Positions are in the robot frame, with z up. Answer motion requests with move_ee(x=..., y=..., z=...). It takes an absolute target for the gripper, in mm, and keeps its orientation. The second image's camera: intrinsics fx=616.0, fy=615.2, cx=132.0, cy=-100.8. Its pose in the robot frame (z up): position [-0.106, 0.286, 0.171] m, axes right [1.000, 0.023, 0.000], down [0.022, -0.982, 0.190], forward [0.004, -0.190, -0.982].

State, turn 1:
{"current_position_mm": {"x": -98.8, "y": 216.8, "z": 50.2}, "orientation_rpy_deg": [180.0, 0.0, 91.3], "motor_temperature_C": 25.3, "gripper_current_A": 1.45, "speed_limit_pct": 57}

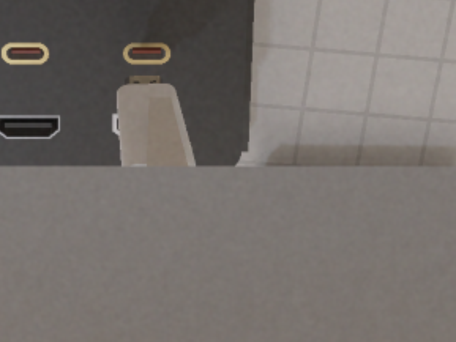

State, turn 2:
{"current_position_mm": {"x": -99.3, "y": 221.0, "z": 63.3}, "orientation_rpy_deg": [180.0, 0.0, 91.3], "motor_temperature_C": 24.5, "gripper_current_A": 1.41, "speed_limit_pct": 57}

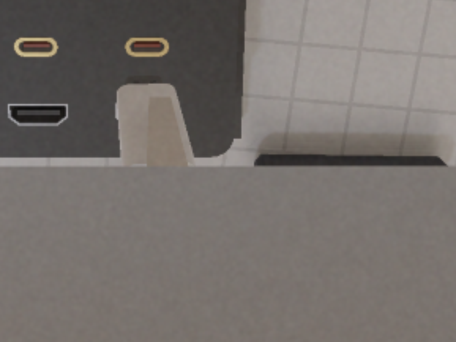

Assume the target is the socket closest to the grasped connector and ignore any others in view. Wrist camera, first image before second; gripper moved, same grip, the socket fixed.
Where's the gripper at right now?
{"x": -99.3, "y": 221.0, "z": 63.3}
